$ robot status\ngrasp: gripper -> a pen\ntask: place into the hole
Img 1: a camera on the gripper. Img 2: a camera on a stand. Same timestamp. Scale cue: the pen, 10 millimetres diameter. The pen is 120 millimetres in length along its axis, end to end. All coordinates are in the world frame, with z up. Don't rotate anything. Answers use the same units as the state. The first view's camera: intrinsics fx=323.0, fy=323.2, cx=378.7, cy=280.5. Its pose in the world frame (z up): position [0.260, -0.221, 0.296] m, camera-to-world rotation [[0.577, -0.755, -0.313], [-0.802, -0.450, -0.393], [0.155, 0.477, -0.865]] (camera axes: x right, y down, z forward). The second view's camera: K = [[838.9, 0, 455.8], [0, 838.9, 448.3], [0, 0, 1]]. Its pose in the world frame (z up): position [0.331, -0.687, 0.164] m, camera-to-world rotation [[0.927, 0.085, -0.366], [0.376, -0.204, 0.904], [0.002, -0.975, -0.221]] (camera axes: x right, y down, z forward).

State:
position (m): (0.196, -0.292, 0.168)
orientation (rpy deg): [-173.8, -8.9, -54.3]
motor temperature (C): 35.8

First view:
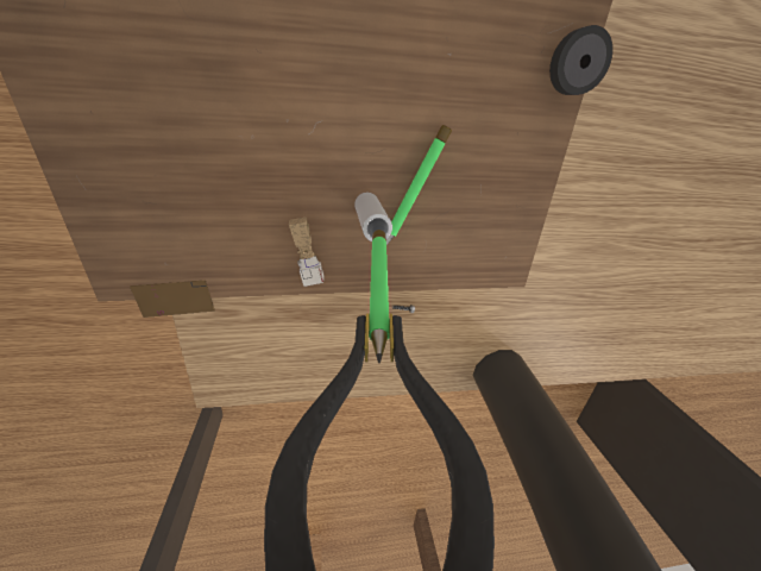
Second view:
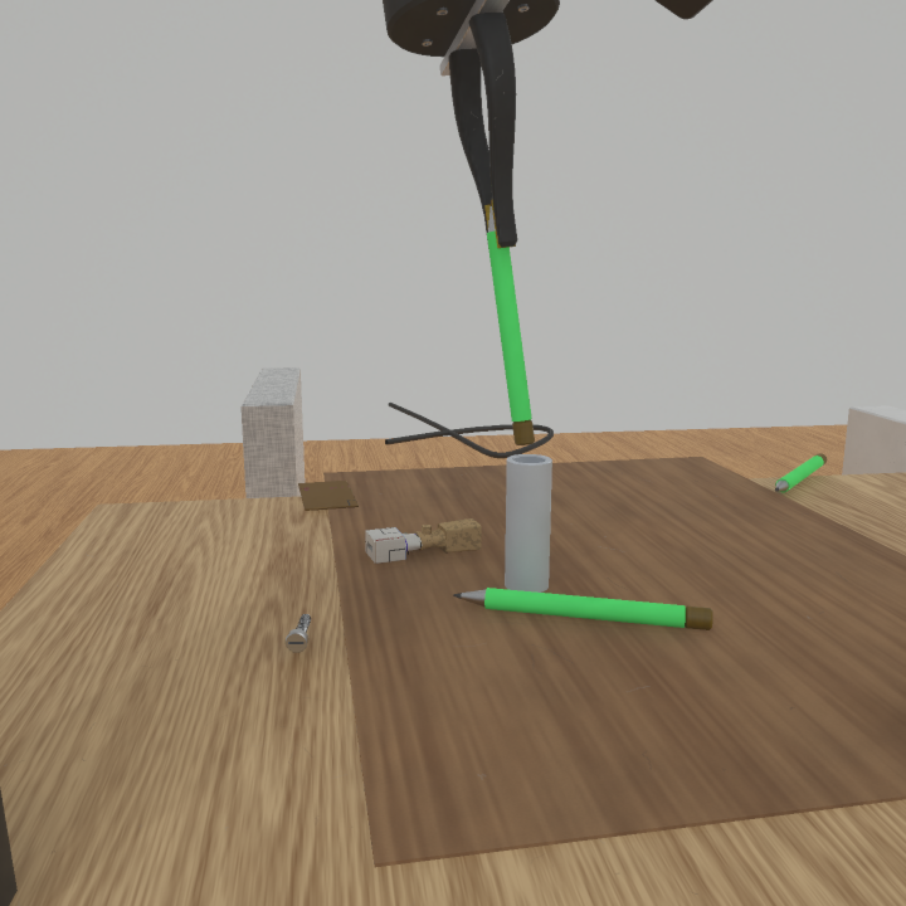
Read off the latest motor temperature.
35.8 C
